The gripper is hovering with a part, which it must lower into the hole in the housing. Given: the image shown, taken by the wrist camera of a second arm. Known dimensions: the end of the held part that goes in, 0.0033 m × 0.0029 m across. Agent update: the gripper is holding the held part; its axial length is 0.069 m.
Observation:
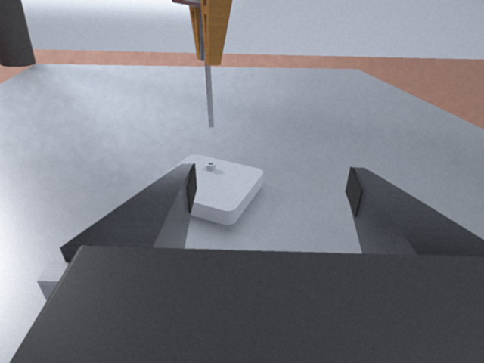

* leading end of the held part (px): (211, 126)
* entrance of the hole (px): (210, 163)
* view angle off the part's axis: 63°
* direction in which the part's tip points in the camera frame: [0.00, 0.80, 0.60]
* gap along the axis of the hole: 24.7 mm
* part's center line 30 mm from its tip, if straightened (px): (211, 76)
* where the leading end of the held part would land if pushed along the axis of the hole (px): (211, 162)
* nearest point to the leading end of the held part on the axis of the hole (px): (210, 127)

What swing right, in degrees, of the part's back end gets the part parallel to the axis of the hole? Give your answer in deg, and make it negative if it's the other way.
+3

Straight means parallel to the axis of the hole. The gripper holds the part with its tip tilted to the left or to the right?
The tip is tilted to the right.

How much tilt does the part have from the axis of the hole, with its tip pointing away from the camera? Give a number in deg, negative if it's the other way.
+7

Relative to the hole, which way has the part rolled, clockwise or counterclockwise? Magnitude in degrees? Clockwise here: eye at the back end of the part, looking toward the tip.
Unclear from this view: somewhere between 40° clockwise and 45° counterclockwise. A closer look or another angle would help.

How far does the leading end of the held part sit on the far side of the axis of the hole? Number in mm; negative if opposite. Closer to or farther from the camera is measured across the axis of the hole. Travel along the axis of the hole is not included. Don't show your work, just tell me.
+1.8

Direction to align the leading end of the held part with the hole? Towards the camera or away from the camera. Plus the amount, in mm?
towards, 1.8 mm
